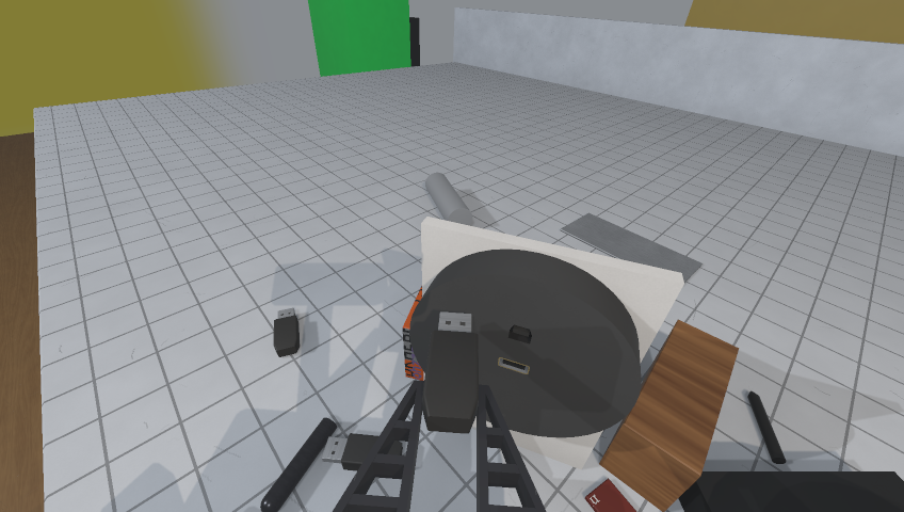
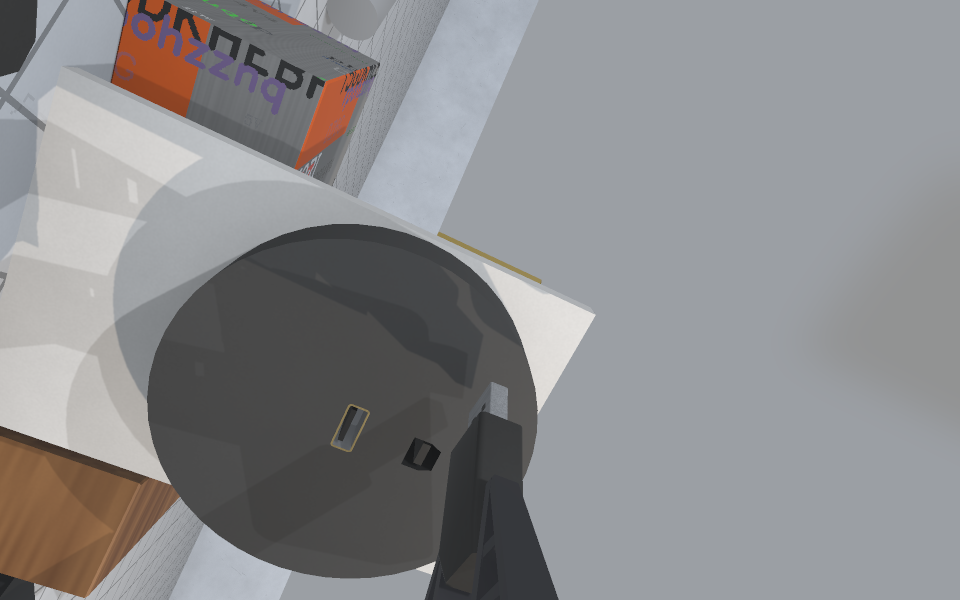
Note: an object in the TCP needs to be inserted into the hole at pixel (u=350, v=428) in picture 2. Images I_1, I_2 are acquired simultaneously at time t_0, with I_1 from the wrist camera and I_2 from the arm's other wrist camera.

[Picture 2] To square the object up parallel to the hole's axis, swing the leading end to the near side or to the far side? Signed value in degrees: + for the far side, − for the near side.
+17
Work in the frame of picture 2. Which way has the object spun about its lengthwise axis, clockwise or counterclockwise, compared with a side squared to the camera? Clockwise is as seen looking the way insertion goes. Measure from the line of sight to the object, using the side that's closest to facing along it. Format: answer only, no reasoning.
Clockwise
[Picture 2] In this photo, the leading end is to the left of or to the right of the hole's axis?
Right
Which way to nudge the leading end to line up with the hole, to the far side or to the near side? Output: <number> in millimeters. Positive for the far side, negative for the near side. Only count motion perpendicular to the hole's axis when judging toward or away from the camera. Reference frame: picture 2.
+14
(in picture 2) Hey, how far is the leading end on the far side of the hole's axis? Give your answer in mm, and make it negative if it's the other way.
-14
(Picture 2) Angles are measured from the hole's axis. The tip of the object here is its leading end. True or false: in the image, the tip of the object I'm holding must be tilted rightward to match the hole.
False
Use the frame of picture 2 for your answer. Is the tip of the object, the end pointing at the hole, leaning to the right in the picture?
Yes
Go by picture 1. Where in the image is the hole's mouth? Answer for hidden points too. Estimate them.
(513, 365)
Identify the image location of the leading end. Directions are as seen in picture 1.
(455, 316)
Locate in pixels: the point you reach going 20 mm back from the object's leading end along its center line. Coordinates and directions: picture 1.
(453, 358)
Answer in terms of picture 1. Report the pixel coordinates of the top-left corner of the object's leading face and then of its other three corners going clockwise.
(440, 311), (471, 313), (471, 321), (439, 319)
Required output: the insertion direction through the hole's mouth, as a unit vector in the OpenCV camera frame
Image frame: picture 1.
[0.35, -0.55, 0.76]
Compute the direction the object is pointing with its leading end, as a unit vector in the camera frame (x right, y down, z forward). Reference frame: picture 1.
[0.05, -0.57, 0.82]
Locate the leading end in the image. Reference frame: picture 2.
(488, 400)
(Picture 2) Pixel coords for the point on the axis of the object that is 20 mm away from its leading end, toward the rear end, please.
(484, 468)
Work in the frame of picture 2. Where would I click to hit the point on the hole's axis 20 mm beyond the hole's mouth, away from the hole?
(335, 476)
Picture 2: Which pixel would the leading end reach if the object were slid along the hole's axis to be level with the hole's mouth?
(486, 387)
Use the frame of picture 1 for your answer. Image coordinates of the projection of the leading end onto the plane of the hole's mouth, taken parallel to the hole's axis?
(461, 305)
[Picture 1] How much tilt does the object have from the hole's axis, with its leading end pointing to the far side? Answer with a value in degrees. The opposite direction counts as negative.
+4
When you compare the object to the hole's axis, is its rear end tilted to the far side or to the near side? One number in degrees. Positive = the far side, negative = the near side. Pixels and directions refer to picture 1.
-4
